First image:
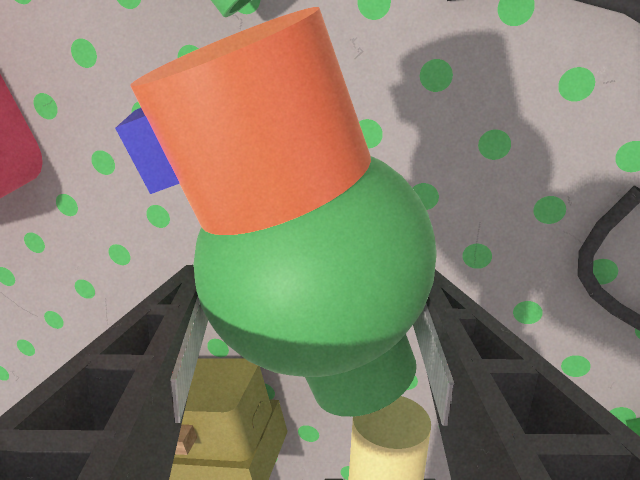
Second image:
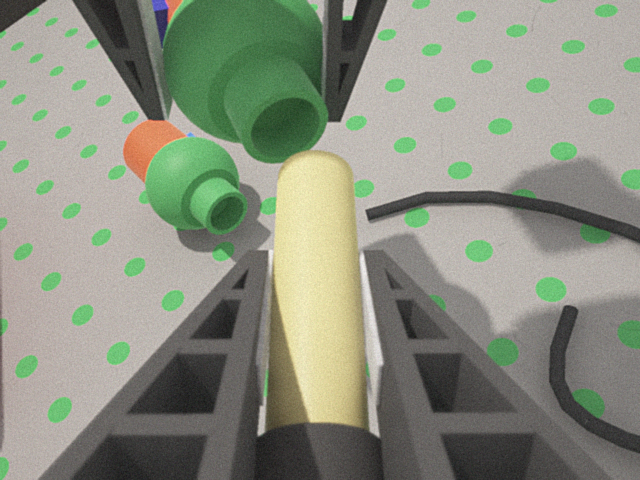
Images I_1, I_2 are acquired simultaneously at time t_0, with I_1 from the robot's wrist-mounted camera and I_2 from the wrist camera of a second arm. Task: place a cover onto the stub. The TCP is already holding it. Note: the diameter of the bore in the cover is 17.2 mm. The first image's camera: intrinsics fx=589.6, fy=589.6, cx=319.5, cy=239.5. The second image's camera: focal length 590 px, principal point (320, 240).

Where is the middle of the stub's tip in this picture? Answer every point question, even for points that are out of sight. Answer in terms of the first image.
(391, 419)

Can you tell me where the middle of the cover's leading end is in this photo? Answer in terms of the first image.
(364, 377)

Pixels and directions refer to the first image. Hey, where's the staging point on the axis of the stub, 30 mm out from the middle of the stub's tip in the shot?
(404, 301)

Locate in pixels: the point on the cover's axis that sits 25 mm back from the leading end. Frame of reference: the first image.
(322, 276)

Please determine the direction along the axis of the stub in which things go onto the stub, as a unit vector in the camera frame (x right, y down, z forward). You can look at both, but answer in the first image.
[-0.03, 0.90, 0.43]

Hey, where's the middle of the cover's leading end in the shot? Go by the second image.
(285, 128)

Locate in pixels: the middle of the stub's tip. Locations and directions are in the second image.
(315, 178)

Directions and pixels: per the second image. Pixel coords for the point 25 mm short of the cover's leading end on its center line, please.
(252, 70)

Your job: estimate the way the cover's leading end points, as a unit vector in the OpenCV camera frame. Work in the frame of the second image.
[0.38, 0.72, -0.58]

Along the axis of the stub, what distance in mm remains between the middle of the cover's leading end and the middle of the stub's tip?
13.7 mm

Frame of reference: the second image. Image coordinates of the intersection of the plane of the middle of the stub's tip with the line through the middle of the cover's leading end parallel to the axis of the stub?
(284, 168)

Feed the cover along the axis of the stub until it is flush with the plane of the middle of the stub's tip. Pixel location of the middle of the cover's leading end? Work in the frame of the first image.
(360, 429)

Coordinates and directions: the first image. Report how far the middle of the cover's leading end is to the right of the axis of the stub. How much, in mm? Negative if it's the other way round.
-6.4

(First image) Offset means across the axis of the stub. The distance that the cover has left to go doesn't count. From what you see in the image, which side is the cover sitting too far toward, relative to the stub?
The left

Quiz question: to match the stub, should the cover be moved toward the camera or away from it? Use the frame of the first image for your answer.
Away from it

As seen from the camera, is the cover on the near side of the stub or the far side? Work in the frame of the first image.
near

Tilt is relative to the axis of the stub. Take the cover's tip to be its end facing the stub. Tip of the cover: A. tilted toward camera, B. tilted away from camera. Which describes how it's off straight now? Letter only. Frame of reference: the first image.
B

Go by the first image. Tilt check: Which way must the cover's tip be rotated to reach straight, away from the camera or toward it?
The tip must be rotated 4° toward the camera.

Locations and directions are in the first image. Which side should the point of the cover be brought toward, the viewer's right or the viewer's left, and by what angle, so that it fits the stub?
The viewer's left, 22°

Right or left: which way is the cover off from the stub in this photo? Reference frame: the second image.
It's off to the left.

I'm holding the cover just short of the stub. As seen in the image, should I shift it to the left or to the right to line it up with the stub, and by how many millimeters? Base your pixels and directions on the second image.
To the right, 7.1 mm
